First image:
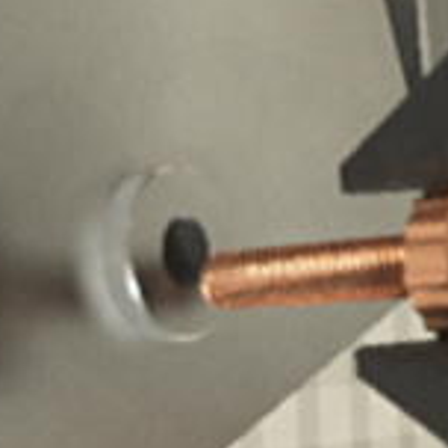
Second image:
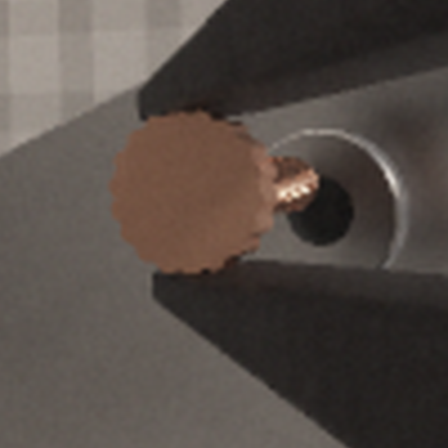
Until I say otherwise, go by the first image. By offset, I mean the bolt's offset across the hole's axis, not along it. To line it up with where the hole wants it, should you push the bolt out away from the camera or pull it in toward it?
Pull in

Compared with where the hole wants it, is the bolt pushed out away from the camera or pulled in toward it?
Pushed out

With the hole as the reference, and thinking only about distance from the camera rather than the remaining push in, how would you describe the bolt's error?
Further from the camera than the target

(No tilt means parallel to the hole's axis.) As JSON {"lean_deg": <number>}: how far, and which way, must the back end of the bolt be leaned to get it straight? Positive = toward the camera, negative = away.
{"lean_deg": -2}

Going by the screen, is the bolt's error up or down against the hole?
The error is down on the screen.

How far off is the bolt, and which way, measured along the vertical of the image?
3.2 mm toward the bottom

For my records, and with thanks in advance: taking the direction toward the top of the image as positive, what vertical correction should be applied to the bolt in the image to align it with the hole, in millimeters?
+3.2 mm
